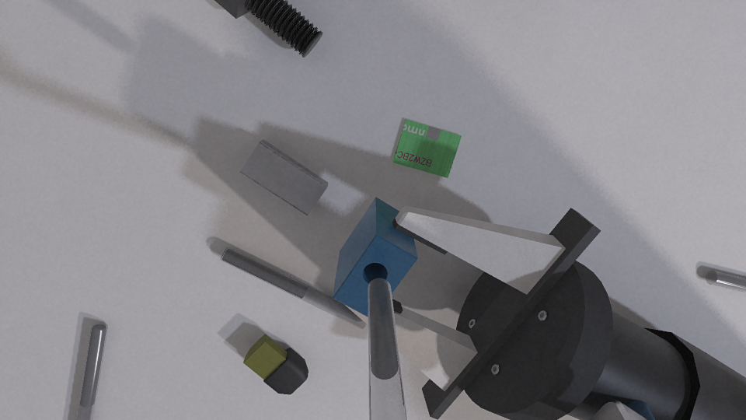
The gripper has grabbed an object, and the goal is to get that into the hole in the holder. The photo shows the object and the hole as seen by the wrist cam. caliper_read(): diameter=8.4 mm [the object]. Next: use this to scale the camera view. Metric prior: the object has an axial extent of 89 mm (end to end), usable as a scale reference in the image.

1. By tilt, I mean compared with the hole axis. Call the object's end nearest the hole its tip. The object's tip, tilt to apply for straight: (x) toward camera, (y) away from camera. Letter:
x

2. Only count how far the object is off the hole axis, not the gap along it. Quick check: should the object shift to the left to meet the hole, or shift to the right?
It should shift to the left.

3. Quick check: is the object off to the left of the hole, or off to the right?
It's off to the right.

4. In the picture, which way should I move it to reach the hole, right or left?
left
